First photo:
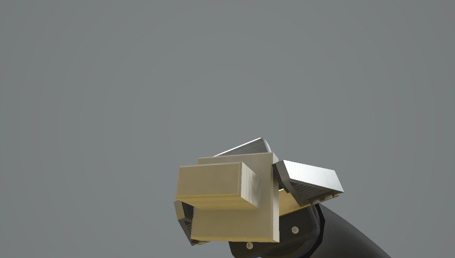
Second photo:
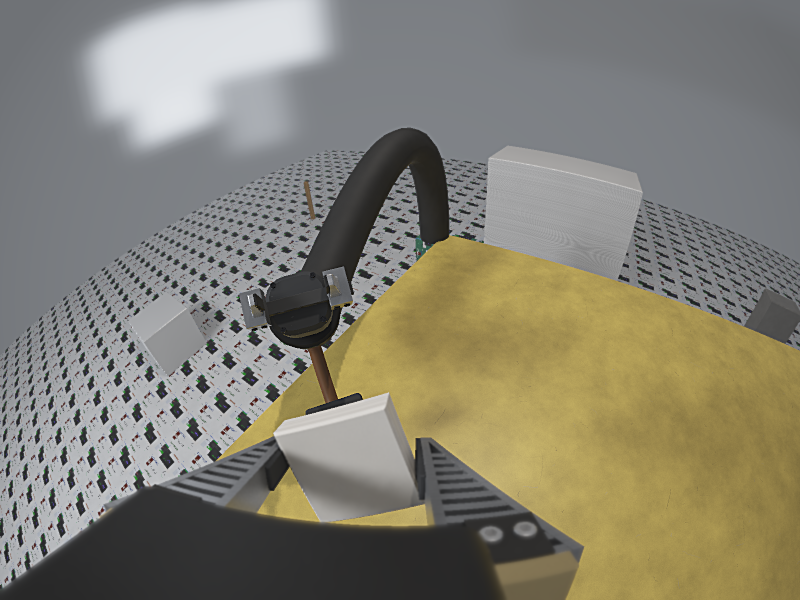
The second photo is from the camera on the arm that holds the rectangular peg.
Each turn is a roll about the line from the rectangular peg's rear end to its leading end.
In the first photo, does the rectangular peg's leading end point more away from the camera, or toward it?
toward
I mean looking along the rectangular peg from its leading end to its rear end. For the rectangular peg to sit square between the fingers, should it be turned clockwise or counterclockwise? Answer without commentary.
counterclockwise
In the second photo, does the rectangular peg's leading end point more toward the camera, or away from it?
away
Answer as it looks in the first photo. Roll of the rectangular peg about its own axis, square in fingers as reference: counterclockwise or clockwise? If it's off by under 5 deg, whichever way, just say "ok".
clockwise
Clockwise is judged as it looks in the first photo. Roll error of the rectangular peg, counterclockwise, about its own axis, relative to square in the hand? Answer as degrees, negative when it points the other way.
-19
